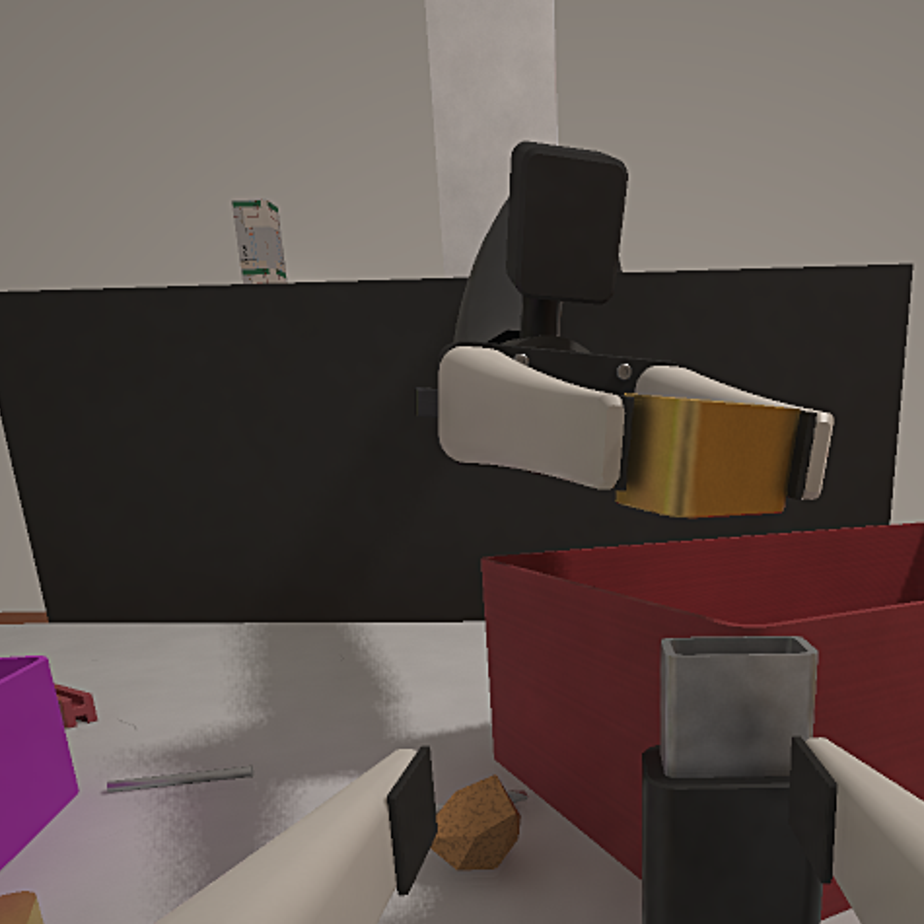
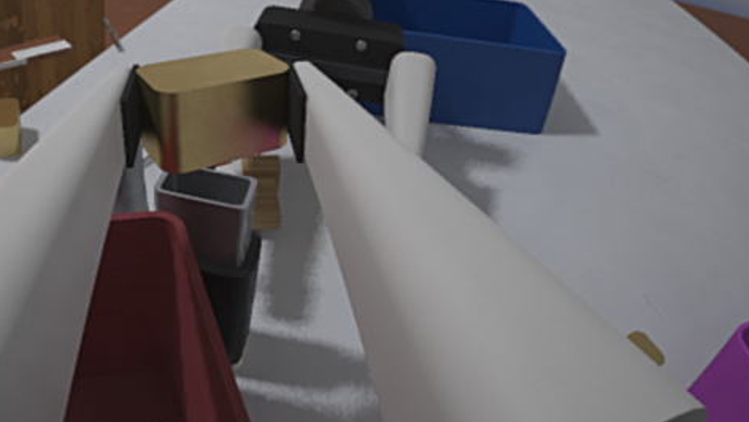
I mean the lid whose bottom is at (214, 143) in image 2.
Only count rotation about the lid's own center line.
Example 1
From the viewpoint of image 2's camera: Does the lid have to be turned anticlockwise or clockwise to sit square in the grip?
Clockwise

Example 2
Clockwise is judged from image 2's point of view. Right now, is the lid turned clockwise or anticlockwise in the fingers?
Anticlockwise

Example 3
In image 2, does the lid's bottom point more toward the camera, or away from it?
Away
